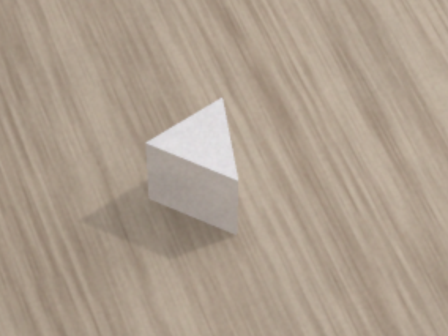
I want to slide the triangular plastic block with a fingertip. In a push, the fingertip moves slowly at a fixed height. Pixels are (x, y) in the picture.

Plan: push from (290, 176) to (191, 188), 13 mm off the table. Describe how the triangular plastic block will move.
It slides, and turns clockwise by about 45° (seen from above).
